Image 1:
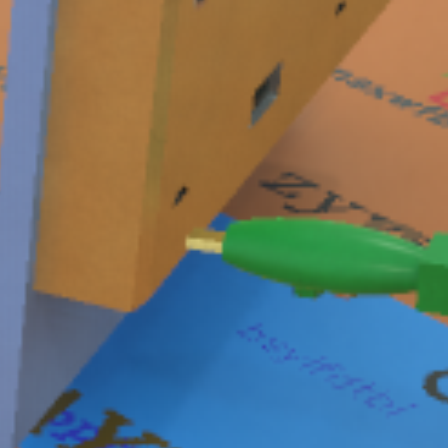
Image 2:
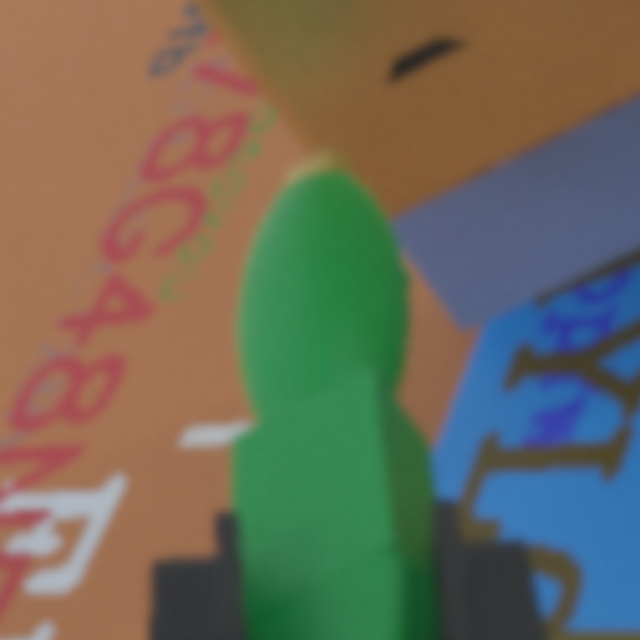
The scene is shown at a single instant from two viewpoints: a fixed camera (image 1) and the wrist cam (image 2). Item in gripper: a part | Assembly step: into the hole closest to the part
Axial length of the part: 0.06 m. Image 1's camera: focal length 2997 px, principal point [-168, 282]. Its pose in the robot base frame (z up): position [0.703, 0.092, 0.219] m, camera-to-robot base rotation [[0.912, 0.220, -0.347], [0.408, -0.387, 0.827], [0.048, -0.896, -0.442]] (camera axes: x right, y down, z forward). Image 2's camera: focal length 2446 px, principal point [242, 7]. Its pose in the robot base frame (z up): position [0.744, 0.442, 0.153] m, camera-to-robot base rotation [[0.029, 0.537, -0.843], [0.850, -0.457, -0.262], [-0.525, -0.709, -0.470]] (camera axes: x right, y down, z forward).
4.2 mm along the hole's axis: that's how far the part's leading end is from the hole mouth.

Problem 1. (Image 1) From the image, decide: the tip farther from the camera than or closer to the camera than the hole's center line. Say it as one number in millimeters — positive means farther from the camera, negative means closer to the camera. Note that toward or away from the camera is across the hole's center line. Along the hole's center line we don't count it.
-7.7

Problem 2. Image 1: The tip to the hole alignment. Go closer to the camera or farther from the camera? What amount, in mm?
7.7 mm farther

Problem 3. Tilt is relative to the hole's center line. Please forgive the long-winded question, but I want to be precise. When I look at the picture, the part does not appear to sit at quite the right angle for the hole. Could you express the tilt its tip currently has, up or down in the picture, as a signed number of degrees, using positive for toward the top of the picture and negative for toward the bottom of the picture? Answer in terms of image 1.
-4°

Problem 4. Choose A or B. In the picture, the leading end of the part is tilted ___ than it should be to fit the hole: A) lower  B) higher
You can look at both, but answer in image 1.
A

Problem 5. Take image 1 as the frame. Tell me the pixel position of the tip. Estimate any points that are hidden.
[190, 236]

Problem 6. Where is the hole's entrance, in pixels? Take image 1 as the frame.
[180, 195]

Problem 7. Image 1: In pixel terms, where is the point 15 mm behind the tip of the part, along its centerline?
[316, 254]

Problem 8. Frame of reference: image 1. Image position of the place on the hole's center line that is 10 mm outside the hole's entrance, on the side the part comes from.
[260, 213]

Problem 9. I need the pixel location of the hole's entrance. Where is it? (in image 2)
[421, 56]

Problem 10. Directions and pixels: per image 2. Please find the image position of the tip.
[312, 164]

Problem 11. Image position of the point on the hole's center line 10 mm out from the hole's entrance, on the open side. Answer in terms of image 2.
[436, 148]

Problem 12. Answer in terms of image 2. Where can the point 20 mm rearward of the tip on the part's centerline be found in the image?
[325, 353]

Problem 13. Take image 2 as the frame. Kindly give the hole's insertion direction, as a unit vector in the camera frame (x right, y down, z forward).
[-0.03, -0.54, 0.84]

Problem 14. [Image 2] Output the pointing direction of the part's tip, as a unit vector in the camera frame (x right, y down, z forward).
[-0.01, -0.48, 0.88]

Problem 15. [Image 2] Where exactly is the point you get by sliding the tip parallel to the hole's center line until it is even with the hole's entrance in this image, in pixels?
[309, 125]

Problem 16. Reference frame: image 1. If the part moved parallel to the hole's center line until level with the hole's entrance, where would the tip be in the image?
[156, 228]

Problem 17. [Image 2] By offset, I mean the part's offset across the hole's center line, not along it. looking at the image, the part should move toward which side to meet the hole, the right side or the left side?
the right side

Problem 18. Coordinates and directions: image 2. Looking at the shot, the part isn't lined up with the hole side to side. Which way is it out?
Left
